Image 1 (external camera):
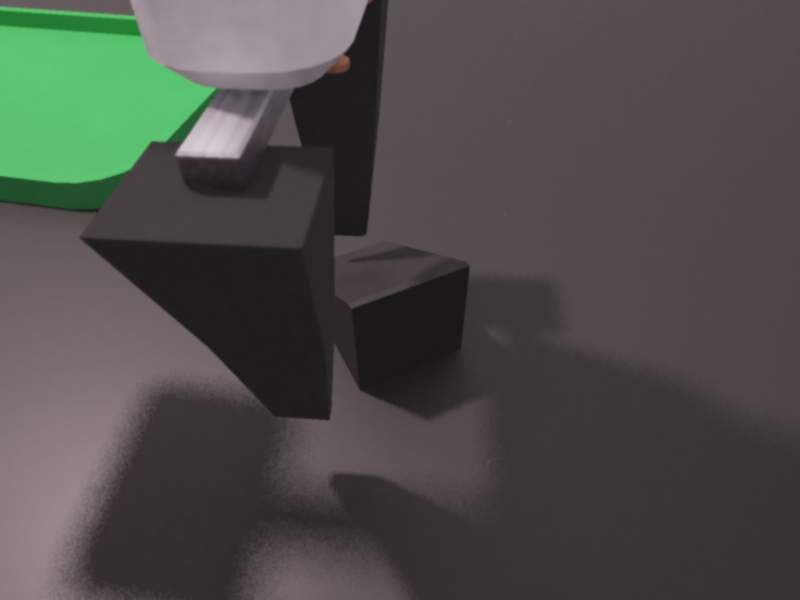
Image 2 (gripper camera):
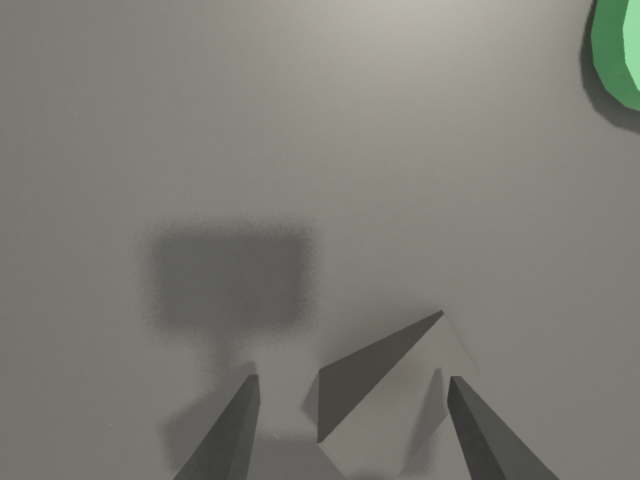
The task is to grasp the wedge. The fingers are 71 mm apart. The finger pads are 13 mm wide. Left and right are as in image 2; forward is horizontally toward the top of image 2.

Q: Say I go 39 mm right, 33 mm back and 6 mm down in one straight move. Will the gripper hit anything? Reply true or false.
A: true
